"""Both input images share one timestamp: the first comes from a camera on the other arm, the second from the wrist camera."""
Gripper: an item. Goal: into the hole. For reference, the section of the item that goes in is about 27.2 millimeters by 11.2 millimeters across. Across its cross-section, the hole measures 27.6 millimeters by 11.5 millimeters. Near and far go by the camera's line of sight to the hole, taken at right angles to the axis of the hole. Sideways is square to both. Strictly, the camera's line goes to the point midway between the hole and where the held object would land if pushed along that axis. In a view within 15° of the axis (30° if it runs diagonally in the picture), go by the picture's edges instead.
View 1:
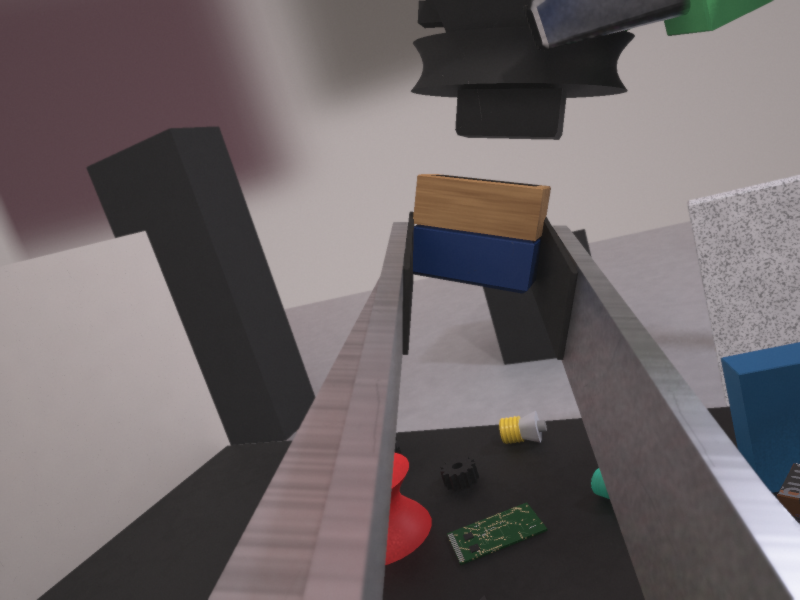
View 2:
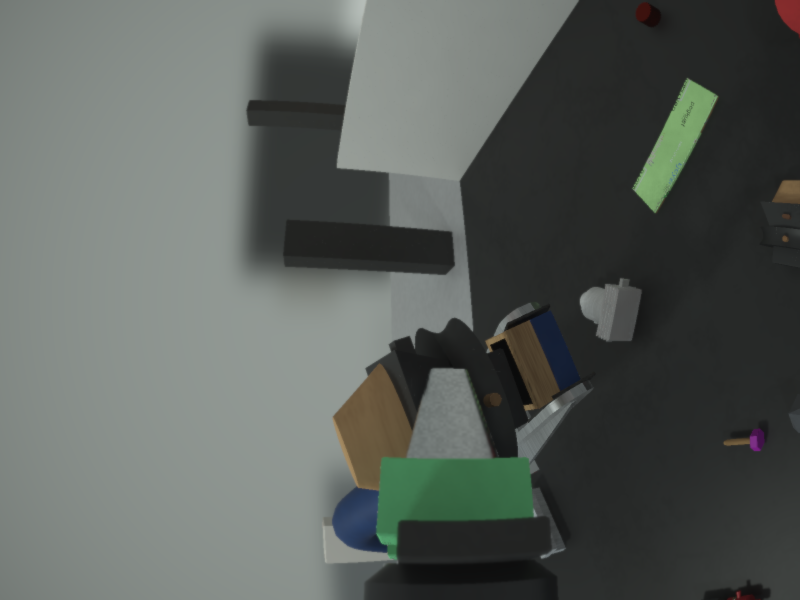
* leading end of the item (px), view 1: (508, 137)
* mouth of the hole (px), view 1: (485, 180)
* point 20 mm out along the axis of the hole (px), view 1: (495, 99)
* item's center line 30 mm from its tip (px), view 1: (518, 18)
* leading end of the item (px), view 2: (507, 386)
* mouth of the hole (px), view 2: (511, 373)
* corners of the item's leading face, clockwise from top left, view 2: (487, 355), (503, 349), (528, 419), (511, 421)
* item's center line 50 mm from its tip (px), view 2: (376, 441)
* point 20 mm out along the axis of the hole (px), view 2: (470, 394)
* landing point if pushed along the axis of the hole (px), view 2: (530, 373)
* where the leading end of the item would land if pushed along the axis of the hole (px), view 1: (502, 180)
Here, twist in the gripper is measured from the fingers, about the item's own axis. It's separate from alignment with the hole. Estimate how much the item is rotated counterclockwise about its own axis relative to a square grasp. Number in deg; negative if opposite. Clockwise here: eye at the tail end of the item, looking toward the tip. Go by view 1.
-28.1
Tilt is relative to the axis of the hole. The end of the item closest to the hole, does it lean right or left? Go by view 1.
It leans right.
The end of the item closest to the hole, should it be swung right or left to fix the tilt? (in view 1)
It should be swung left.
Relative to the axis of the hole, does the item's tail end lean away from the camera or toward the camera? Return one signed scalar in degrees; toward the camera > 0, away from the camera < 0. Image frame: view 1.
-1.2
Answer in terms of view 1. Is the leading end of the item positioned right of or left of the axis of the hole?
right
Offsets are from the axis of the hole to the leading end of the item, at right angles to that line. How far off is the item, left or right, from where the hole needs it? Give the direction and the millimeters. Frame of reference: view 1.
5 mm right
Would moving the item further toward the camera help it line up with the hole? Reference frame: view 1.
Yes
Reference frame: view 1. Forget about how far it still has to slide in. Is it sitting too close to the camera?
No
